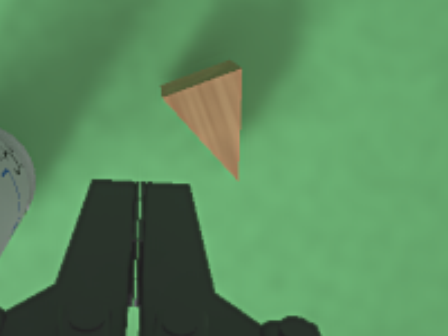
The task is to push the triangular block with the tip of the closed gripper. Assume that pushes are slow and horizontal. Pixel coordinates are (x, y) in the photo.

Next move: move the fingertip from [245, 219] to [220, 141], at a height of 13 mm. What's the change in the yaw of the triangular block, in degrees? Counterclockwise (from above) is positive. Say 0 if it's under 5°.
0
